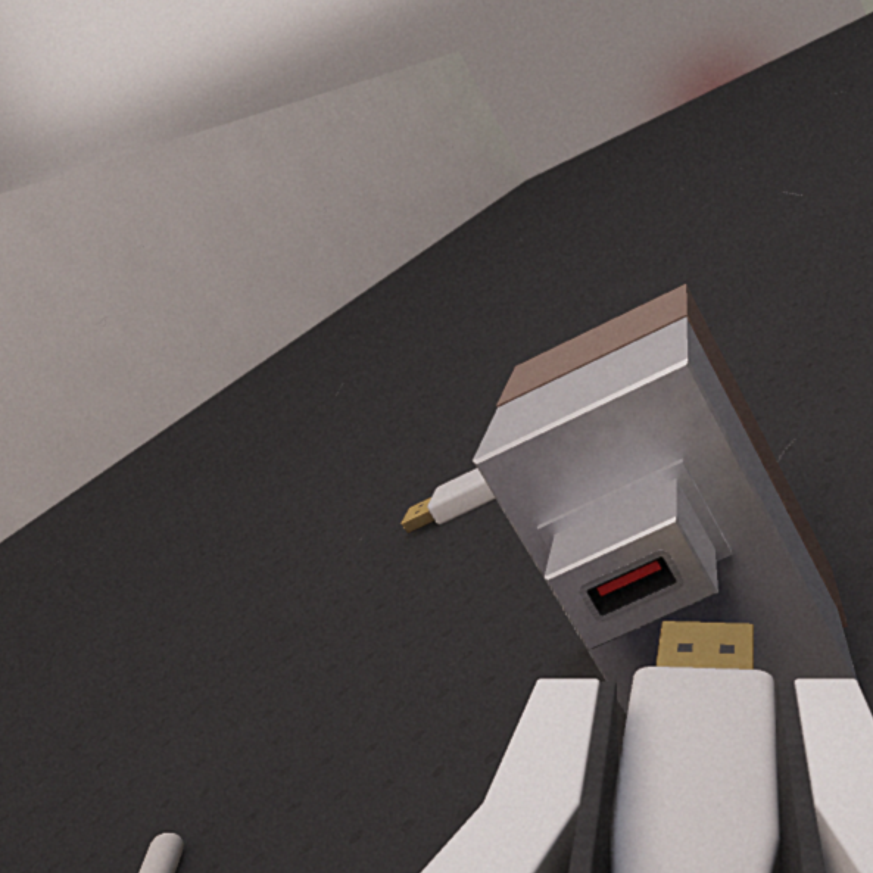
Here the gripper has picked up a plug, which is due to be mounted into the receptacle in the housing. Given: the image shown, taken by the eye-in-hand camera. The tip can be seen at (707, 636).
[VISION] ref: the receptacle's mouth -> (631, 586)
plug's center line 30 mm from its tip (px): (696, 812)
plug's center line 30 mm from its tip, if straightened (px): (716, 804)
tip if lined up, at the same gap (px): (627, 634)

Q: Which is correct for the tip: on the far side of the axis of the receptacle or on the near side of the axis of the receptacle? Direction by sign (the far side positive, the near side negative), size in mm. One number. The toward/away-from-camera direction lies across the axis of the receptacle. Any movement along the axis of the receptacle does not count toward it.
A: 0.2

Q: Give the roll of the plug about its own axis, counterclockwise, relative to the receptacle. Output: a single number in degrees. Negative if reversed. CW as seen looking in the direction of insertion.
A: -26

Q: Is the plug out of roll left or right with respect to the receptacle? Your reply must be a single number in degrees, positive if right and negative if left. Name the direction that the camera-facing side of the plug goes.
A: 26

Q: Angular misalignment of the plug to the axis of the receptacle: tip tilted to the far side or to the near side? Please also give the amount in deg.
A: near side, 2 deg

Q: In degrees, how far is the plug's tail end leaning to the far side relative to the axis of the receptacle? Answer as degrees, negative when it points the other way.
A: 2

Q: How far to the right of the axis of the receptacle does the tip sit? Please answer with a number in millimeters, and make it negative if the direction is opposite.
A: 10.5

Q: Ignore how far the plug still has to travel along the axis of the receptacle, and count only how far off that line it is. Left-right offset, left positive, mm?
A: -10.5 mm

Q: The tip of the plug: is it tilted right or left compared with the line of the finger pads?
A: right
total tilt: 4 deg
